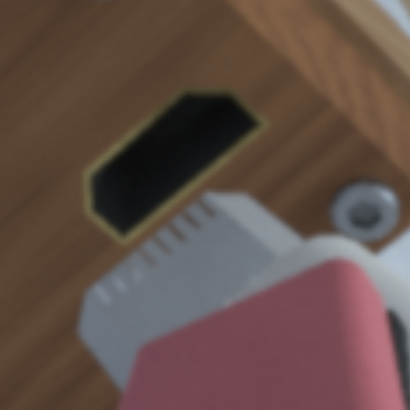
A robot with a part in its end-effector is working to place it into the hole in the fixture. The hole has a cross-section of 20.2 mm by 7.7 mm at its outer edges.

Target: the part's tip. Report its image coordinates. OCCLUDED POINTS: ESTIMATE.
(165,267)

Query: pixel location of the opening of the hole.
(163,159)

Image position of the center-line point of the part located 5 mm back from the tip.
(188,291)

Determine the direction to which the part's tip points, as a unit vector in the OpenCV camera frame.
[-0.50, -0.23, 0.83]

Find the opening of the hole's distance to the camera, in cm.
12.8 cm

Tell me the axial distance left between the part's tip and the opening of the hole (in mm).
15.9 mm

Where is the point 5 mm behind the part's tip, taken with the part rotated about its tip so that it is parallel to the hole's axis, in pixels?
(158,299)

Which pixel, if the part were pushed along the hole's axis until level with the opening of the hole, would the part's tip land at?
(183,179)

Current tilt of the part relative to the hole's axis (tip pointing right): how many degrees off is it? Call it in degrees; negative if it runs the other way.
-28.0

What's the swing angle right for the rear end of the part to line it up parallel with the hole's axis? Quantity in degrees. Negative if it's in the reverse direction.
-28.0

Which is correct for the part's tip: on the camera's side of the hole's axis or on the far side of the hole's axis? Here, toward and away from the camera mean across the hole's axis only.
Far side

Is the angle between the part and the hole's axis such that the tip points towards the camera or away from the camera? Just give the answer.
Away

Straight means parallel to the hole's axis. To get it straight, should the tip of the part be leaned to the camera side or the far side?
Lean it 13.8° to the camera side.

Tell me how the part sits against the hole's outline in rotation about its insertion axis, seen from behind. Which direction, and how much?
Clockwise, 13.9 degrees

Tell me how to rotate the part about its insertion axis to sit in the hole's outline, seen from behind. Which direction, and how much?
Counterclockwise, 13.9 degrees

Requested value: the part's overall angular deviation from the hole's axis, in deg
31.0 degrees
